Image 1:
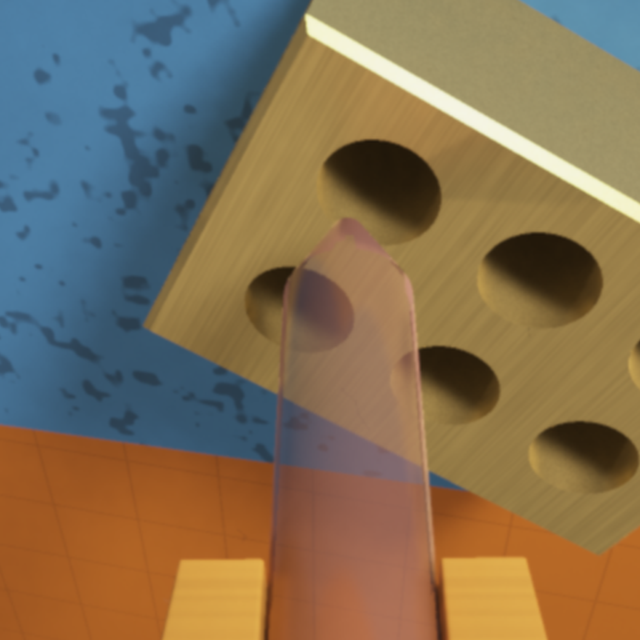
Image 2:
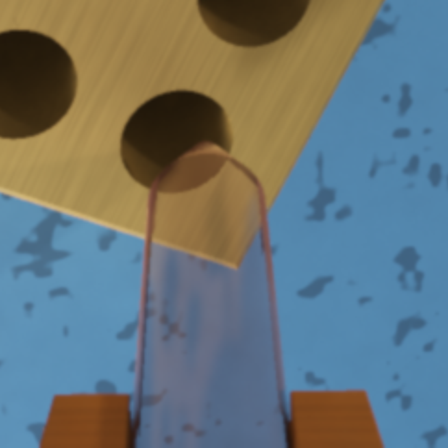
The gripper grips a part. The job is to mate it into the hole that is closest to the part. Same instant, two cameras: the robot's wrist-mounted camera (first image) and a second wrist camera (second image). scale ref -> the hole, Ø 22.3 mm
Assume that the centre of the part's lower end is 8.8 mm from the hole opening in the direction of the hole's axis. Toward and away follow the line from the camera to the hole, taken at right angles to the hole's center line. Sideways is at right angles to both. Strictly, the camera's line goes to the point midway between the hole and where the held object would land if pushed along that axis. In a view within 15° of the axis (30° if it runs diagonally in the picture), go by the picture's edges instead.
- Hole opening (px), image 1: (378, 194)
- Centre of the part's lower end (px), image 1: (347, 229)
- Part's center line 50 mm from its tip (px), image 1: (350, 449)
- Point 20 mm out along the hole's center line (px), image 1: (357, 264)
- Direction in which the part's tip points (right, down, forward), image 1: [0.01, -0.68, 0.74]
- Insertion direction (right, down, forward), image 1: [0.21, -0.66, 0.72]
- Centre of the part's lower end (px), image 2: (205, 153)
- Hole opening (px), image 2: (177, 142)
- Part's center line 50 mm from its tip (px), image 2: (208, 319)
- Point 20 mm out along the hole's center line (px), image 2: (198, 195)
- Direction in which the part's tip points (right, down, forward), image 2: [0.00, -0.33, 0.94]
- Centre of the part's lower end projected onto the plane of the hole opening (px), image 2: (196, 132)
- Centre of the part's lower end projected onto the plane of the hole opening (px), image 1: (356, 200)
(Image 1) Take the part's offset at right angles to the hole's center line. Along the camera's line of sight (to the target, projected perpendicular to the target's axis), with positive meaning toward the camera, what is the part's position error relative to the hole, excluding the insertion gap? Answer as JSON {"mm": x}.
{"mm": -3}
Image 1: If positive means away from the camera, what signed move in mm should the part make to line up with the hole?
-3 mm
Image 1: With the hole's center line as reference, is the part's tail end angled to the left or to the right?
Right
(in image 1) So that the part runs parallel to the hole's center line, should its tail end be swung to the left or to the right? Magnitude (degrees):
Left, 11°
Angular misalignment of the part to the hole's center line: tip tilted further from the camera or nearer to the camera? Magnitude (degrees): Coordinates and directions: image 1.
Further, 3°
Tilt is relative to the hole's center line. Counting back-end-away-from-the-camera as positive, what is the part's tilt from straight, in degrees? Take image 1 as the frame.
-3 degrees
